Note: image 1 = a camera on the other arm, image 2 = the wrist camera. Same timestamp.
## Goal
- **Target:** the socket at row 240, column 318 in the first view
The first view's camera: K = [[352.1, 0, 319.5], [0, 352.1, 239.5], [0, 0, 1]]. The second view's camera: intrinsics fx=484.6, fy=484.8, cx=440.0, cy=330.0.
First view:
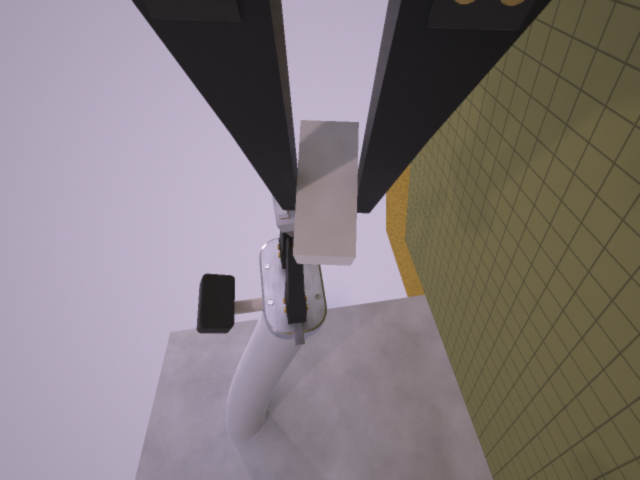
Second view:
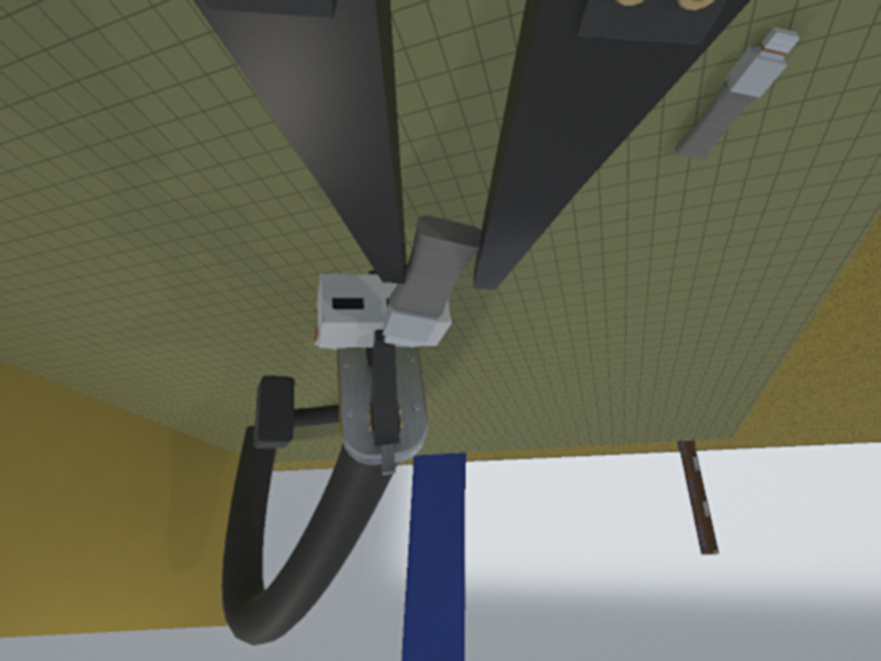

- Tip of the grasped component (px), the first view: [280, 201]
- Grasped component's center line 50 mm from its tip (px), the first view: [293, 225]
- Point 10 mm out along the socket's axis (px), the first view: [319, 244]
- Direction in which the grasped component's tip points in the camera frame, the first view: [-0.05, -0.18, -0.98]
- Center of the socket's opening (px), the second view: [348, 303]
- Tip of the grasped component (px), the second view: [399, 339]
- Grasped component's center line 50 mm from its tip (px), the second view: [432, 271]
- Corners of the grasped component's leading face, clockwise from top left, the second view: [386, 332], [414, 337], [413, 347], [385, 342]
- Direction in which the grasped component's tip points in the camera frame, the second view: [-0.28, 0.46, 0.85]
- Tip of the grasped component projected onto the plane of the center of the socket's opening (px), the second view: [397, 344]
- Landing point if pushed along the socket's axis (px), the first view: [279, 198]
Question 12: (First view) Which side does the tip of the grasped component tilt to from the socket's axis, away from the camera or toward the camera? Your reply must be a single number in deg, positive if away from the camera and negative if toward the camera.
0
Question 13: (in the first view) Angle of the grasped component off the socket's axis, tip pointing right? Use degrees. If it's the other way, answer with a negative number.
-3
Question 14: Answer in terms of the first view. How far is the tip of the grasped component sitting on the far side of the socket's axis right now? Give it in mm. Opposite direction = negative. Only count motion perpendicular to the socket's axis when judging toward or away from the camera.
23.9
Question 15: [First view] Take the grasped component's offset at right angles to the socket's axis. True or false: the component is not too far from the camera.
False
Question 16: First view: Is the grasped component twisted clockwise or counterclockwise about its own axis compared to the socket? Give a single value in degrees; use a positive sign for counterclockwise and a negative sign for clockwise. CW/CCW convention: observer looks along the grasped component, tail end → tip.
-12
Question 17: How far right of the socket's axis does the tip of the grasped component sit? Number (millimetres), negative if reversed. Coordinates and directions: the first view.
-12.8
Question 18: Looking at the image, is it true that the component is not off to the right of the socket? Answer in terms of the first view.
Yes
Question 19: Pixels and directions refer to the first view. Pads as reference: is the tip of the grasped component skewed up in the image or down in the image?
Down
